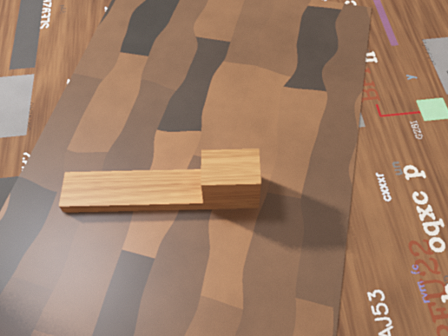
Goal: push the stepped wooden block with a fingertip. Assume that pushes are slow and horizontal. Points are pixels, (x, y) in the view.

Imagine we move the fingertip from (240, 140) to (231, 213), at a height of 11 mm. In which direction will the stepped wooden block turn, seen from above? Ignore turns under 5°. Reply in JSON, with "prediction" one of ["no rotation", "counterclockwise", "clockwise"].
{"prediction": "clockwise"}
